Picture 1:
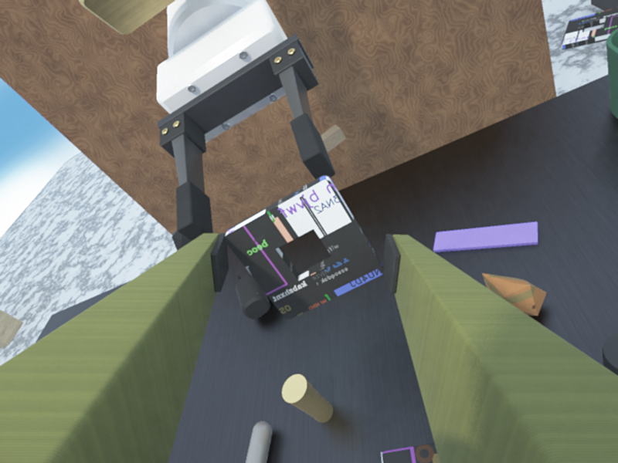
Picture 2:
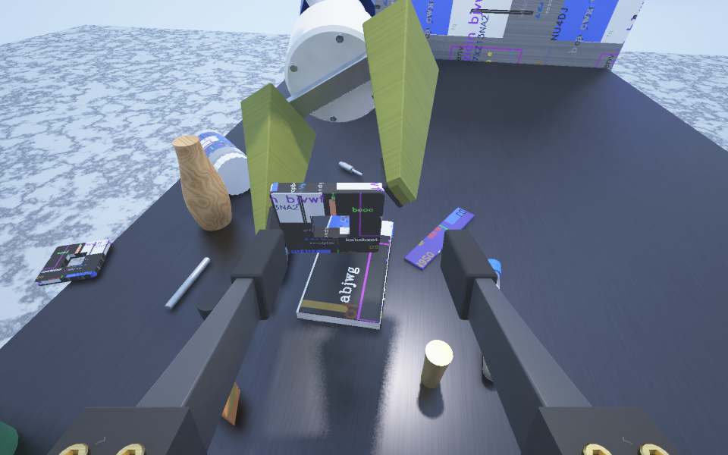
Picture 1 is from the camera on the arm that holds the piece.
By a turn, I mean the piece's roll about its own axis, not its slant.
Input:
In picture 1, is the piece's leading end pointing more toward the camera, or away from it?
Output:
away
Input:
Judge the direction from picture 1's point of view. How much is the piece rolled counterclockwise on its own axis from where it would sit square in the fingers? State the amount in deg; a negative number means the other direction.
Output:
+31.3
